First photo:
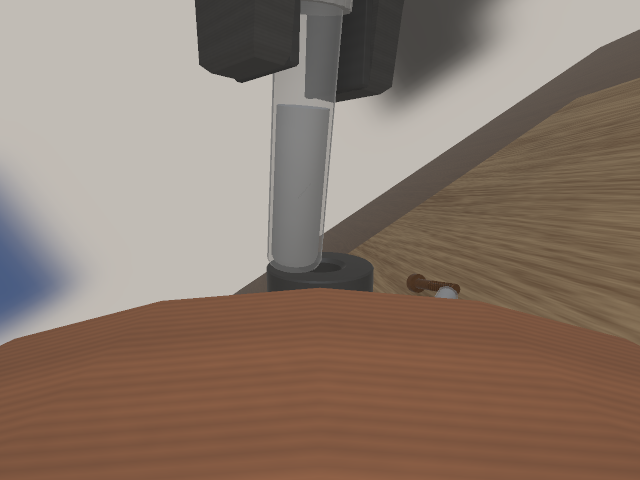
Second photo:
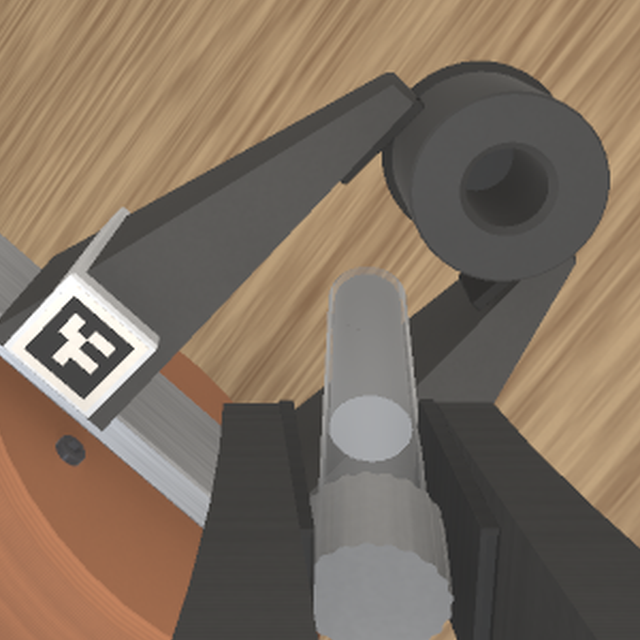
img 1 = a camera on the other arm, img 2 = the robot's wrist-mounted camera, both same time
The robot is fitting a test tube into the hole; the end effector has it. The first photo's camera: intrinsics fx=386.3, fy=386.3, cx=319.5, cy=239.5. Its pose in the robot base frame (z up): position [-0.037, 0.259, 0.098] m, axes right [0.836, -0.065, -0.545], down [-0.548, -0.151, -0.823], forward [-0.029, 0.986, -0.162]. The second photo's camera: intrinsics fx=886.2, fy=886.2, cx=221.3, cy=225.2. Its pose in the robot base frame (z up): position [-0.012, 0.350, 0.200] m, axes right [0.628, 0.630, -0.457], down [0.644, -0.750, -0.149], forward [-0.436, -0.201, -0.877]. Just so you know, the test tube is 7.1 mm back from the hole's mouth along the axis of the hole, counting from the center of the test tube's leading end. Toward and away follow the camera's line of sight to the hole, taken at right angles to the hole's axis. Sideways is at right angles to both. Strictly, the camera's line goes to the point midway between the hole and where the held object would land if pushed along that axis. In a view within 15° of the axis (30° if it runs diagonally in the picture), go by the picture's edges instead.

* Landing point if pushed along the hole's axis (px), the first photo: x=294, y=297
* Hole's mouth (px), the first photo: x=320, y=264
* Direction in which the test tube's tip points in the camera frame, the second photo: [0.13, -0.43, 0.89]
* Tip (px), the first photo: x=294, y=262
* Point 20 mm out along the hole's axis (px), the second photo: x=548, y=231
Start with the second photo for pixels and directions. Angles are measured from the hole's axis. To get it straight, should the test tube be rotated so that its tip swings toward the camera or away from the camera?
Away from the camera
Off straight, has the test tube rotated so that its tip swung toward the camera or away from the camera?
Toward the camera
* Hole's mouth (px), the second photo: x=508, y=189
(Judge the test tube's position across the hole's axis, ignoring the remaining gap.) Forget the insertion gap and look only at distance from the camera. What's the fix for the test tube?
Move it toward the camera.
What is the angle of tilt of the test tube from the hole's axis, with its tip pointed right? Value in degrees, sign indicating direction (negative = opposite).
7
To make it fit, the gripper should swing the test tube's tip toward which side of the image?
Left
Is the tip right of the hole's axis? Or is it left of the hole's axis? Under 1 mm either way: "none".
Left
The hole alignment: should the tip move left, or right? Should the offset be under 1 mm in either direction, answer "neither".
Right
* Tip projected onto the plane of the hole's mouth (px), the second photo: x=363, y=278
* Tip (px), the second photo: x=367, y=296
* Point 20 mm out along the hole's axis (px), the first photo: x=320, y=184
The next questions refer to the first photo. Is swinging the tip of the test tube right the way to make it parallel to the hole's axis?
Yes
